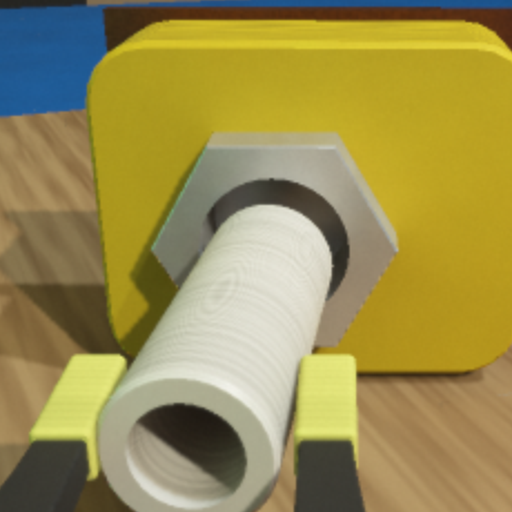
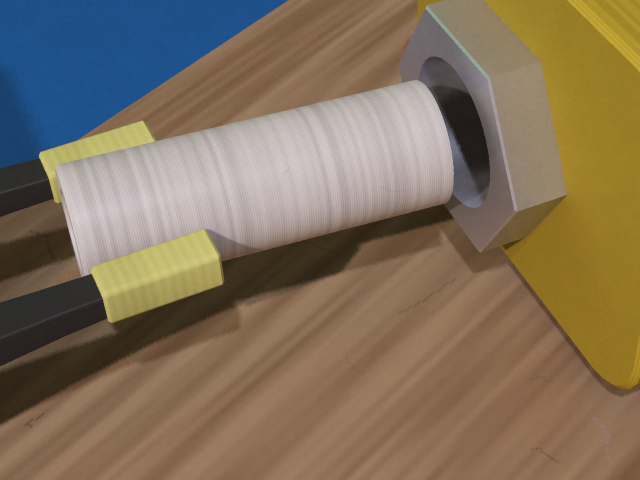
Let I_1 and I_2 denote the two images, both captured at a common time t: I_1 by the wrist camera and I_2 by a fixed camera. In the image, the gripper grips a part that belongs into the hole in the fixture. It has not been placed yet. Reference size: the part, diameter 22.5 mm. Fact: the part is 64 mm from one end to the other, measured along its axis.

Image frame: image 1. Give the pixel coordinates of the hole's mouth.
(274, 251)
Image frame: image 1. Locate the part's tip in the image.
(270, 264)
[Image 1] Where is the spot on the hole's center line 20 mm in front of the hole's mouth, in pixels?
(264, 295)
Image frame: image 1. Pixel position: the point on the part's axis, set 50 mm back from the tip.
(211, 399)
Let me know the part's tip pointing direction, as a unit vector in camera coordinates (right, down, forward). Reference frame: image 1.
[0.09, -0.38, 0.92]
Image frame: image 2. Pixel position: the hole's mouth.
(452, 132)
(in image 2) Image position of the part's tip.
(428, 142)
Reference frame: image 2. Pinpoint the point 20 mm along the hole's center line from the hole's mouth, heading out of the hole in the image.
(349, 165)
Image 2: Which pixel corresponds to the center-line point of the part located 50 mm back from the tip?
(153, 210)
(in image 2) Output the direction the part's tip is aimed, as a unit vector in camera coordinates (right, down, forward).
[0.95, -0.25, 0.21]
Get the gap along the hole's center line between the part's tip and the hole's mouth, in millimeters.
4.5 mm
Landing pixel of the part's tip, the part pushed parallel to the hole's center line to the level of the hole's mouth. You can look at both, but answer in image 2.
(451, 135)
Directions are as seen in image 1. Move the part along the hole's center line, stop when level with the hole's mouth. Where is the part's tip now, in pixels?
(272, 255)
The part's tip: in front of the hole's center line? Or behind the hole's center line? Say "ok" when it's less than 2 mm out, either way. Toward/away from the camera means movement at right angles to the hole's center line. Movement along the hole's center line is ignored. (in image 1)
ok
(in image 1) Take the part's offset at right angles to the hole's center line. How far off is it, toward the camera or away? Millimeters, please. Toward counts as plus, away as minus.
-0.8 mm
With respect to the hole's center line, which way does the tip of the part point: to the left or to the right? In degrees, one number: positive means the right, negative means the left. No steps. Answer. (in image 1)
+4
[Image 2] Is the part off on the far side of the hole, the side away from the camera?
Yes
